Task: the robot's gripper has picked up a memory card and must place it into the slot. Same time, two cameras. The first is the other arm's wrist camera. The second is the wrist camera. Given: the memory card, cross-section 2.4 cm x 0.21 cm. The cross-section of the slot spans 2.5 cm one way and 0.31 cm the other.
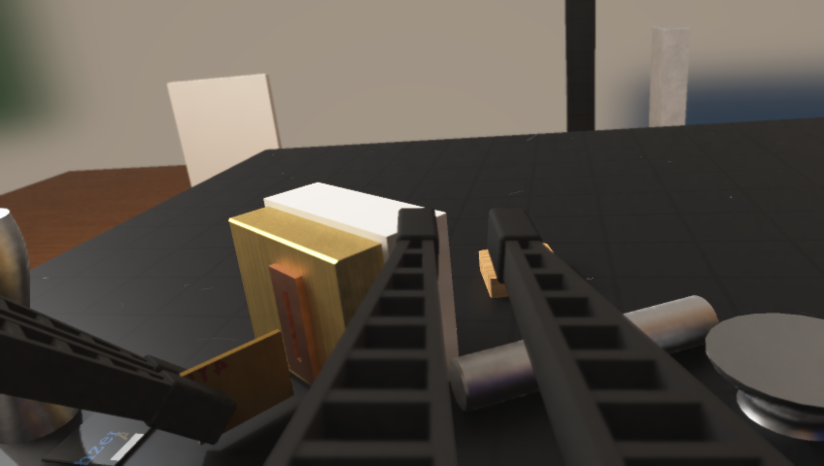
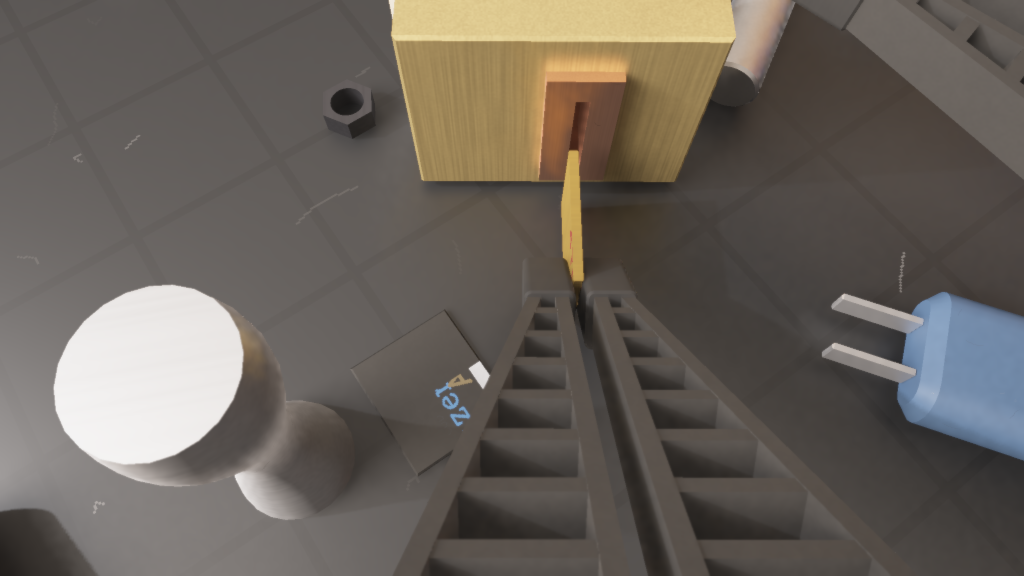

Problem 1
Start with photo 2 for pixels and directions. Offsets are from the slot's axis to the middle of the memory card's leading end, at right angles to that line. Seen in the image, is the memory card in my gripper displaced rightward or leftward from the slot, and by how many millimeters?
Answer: Leftward, 2.4 mm

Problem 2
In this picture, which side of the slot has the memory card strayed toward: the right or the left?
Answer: It has strayed toward the left.

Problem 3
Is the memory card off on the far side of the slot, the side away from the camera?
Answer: Yes

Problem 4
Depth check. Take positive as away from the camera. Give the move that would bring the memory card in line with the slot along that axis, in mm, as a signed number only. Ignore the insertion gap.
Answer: -11.6

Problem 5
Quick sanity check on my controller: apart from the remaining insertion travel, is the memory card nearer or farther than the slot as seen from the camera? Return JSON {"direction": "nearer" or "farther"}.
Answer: {"direction": "farther"}
